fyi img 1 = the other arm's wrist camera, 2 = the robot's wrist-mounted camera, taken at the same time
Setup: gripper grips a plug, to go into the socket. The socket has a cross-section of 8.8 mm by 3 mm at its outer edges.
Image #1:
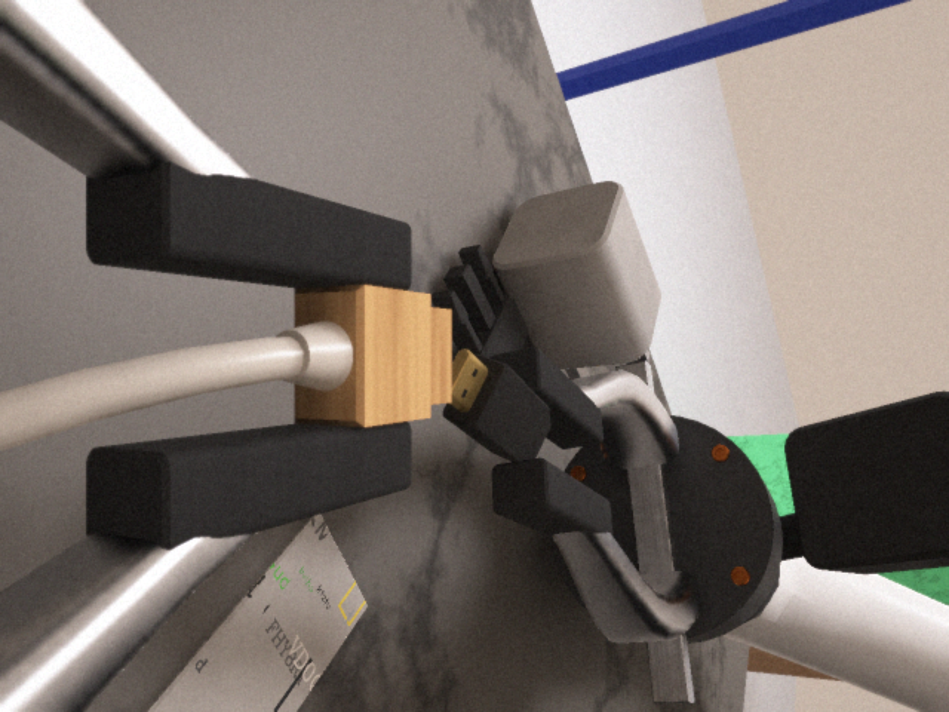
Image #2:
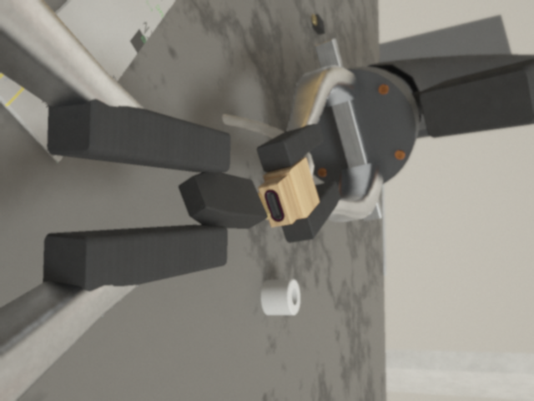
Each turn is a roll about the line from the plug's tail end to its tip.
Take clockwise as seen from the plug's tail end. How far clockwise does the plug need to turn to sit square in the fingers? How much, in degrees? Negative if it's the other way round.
30

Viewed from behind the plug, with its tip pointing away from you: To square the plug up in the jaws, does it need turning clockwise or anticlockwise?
Clockwise

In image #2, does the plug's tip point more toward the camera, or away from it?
Away

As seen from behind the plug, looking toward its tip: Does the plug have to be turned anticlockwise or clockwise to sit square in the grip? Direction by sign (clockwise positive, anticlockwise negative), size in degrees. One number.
30
